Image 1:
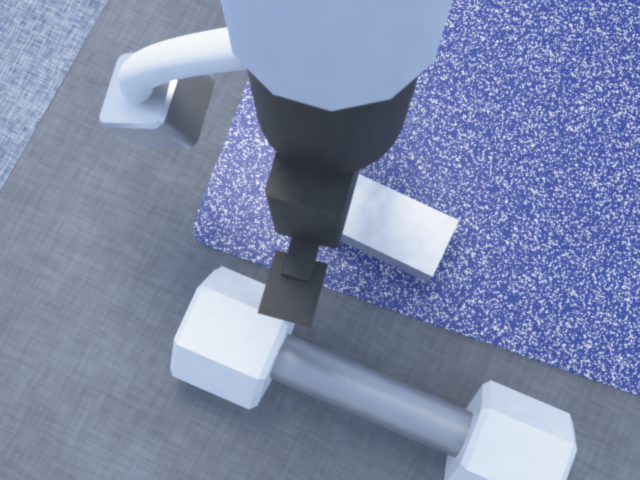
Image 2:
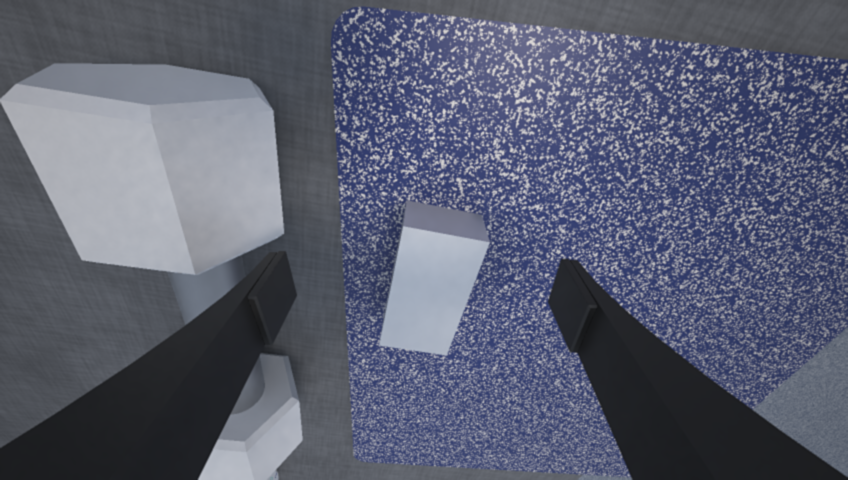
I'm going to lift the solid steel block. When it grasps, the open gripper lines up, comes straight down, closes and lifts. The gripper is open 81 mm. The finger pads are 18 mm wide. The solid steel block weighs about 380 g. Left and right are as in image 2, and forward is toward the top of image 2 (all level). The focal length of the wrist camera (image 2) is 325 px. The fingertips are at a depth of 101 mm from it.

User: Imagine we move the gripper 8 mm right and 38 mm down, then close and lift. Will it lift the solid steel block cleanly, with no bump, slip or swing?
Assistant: Yes.

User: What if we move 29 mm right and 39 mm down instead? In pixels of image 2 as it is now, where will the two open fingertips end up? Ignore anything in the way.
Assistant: (396, 214) and (593, 219)

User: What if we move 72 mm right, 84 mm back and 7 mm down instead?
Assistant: (491, 406) and (665, 411)

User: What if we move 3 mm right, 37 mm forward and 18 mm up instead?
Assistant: (235, 186) and (637, 196)

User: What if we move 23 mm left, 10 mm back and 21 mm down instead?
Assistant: (257, 261) and (469, 266)

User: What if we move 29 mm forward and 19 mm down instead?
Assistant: (294, 162) and (553, 169)

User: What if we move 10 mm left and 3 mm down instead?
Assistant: (265, 267) and (518, 273)

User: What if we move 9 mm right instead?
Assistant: (320, 274) and (582, 280)
